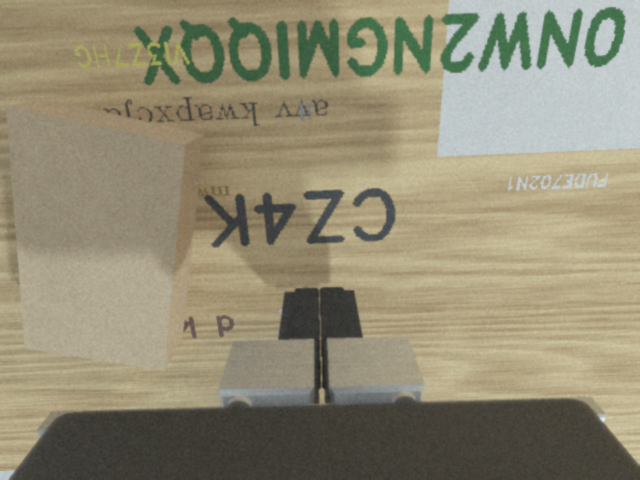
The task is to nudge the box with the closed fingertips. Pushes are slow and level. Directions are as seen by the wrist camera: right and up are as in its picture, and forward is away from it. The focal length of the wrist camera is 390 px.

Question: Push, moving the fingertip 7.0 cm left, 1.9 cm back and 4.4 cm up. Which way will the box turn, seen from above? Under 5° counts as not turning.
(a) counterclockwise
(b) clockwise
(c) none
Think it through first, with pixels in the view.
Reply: The push goes from (319, 311) to (90, 179).
In the view, it goes mostly left.
The center of mass is at (112, 243). Projected to the push's height, it's at (106, 248).
The push's line passes above the center of mass.
Pushing left, above the center of mass, turns it counterclockwise.
Answer: a

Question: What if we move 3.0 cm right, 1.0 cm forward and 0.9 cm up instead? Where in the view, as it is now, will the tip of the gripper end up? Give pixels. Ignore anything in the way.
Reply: (398, 283)

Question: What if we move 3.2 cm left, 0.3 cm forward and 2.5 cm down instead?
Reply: (232, 378)
